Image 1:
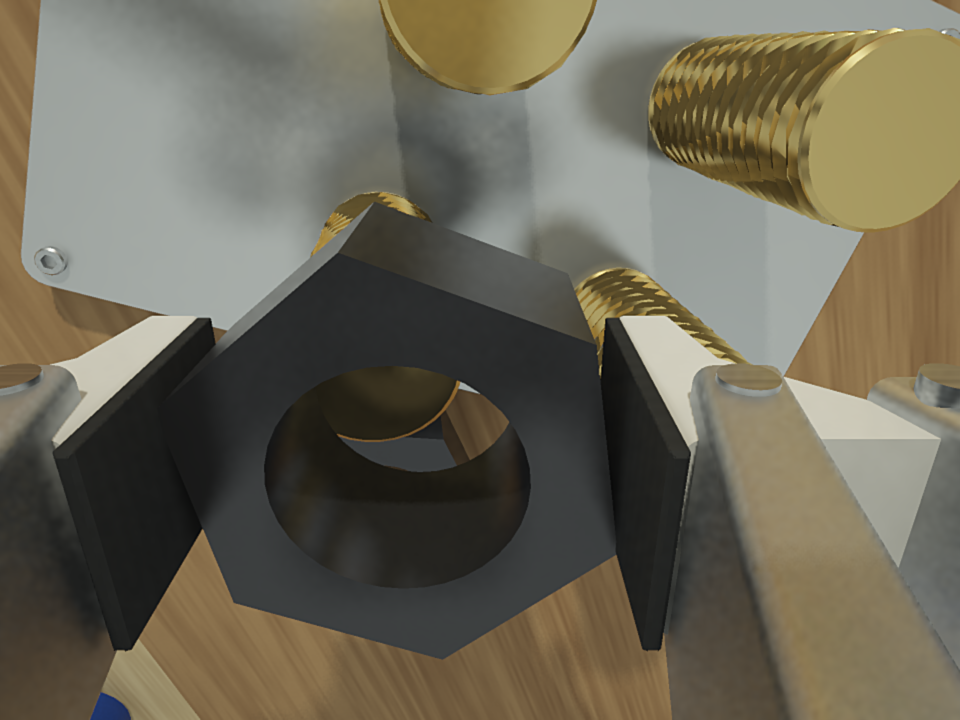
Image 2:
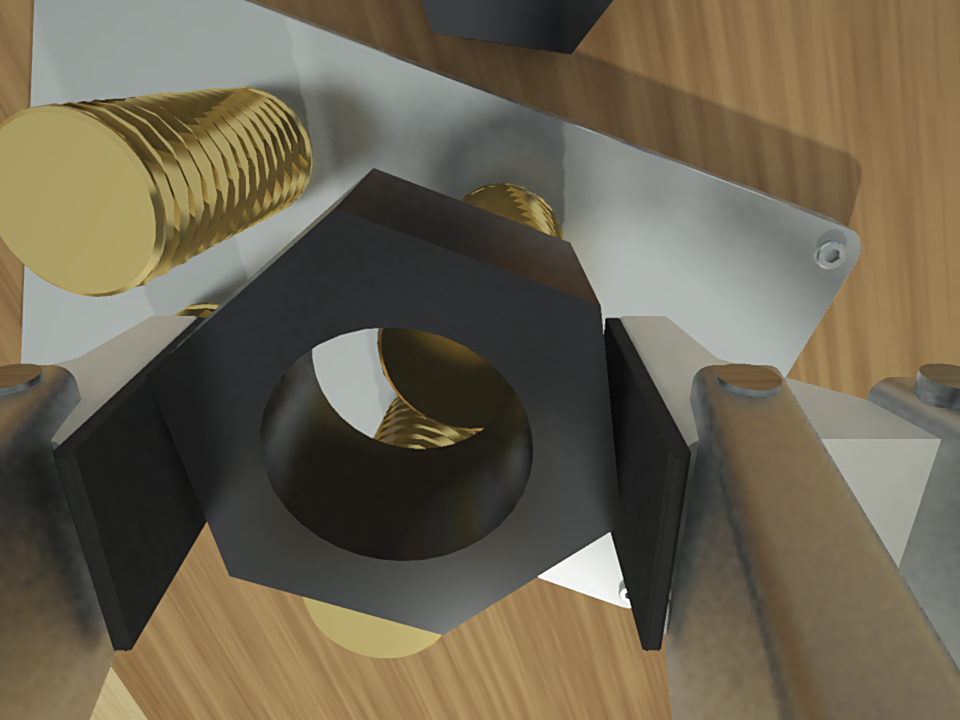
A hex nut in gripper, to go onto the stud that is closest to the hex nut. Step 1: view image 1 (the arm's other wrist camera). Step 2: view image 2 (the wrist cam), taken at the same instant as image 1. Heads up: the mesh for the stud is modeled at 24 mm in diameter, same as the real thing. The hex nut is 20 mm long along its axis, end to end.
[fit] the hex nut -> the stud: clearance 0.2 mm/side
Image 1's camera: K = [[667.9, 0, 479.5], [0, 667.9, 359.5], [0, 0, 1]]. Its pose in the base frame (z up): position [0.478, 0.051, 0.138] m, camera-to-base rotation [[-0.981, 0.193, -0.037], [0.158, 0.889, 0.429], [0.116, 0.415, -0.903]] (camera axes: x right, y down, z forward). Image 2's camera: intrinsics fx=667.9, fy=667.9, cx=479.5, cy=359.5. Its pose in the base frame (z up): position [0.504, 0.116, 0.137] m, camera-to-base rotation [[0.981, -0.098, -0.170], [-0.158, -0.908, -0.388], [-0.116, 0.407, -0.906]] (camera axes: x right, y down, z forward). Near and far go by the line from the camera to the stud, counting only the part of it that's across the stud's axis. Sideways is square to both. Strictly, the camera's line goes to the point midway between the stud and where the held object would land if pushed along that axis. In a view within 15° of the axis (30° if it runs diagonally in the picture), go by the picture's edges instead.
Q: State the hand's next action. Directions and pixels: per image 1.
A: Swing the hex nut's rear end 7° to the right, pivoting on its leading end. Move the hex nut 5.4 mm to the left and 0.5 mm nearer to the camera. Then push it straight on.
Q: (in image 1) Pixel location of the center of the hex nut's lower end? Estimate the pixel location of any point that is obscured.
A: (417, 386)
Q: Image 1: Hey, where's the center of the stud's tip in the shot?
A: (372, 365)
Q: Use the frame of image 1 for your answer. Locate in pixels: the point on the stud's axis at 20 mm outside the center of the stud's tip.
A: (366, 451)
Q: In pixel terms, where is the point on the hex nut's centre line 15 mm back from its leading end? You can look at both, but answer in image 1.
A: (404, 454)
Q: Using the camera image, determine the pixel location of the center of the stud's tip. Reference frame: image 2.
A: (467, 352)
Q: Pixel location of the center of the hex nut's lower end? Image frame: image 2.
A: (416, 359)
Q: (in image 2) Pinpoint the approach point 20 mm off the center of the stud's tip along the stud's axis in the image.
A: (439, 434)
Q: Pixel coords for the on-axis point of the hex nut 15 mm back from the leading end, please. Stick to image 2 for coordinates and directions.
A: (403, 423)
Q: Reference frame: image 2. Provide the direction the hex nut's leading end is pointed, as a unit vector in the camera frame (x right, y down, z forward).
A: [0.00, -0.41, 0.91]
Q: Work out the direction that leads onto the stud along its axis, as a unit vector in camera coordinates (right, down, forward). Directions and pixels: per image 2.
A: [0.12, -0.41, 0.91]
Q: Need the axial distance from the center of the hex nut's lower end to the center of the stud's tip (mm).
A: 4.8
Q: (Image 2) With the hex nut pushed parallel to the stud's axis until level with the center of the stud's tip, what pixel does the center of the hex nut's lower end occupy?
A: (424, 344)
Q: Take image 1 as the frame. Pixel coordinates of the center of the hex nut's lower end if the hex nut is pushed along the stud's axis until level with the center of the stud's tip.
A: (415, 369)
